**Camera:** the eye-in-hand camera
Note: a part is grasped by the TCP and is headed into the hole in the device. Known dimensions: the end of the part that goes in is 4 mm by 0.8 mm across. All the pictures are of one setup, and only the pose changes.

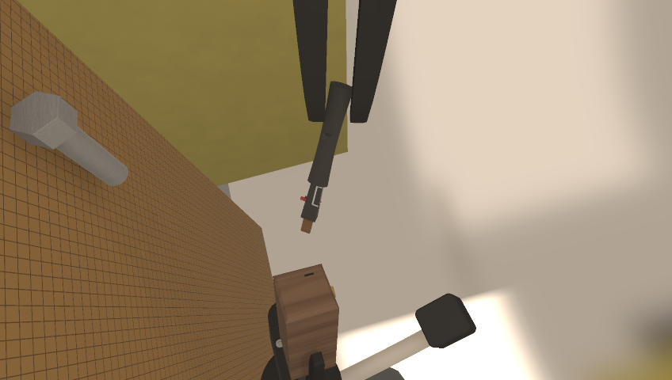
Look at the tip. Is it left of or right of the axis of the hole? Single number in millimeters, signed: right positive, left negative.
-1.2
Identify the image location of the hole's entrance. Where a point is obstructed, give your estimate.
(309, 274)
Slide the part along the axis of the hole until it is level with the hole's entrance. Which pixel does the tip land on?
(306, 273)

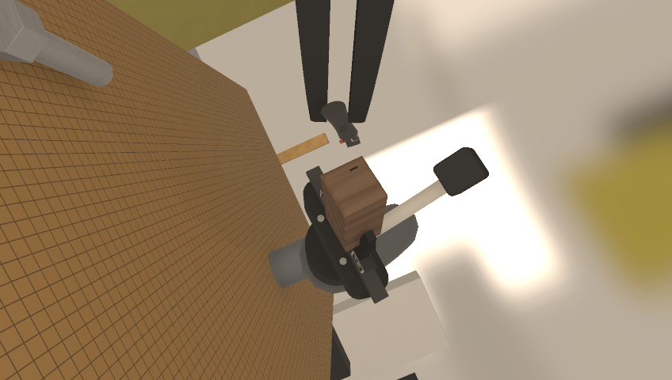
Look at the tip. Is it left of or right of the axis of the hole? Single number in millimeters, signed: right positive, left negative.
0.4
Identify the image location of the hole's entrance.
(353, 168)
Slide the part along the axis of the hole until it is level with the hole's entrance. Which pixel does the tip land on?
(354, 158)

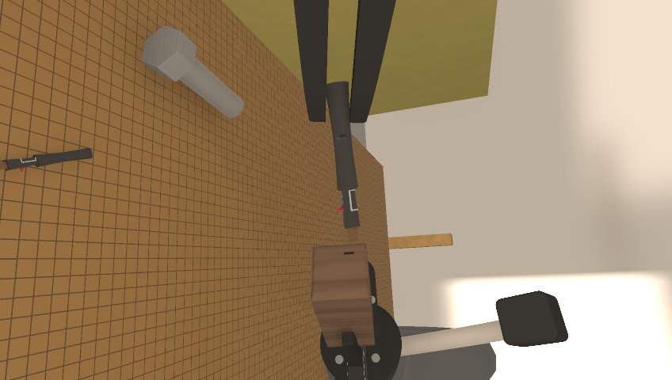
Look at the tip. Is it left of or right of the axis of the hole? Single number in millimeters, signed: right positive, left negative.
2.7
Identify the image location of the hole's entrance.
(348, 253)
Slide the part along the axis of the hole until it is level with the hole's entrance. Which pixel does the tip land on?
(355, 253)
